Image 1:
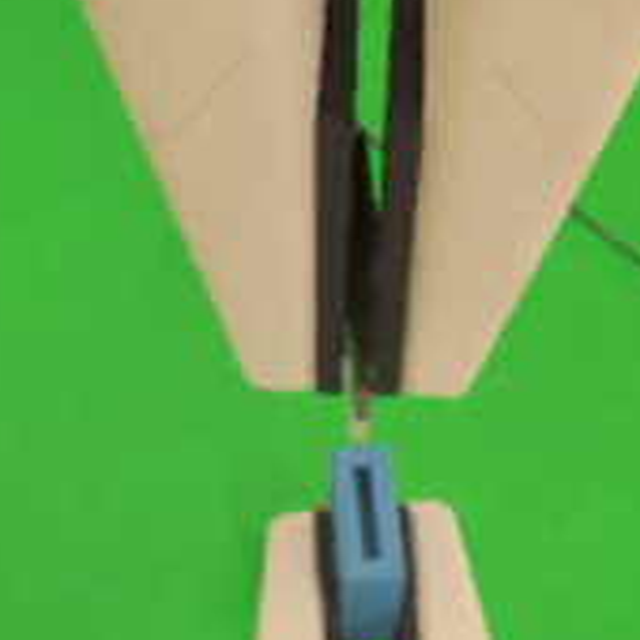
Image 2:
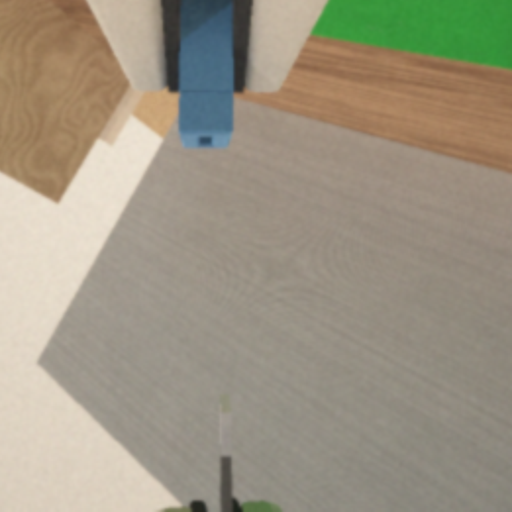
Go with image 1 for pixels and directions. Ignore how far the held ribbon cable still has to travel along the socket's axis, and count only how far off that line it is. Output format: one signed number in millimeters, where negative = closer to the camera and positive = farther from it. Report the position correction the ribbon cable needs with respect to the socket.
1

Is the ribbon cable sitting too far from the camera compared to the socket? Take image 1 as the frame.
No

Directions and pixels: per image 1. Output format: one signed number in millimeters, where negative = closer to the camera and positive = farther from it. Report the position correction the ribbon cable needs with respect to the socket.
1

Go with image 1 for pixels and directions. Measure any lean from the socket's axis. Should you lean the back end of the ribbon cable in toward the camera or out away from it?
away

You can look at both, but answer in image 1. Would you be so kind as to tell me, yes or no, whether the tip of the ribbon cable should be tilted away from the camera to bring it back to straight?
No

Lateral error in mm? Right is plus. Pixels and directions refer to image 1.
-2 mm

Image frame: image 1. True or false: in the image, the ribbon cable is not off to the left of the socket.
False

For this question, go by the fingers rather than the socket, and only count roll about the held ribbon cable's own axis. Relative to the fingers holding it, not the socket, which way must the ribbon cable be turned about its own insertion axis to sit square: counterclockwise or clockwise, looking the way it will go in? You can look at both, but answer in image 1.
Clockwise
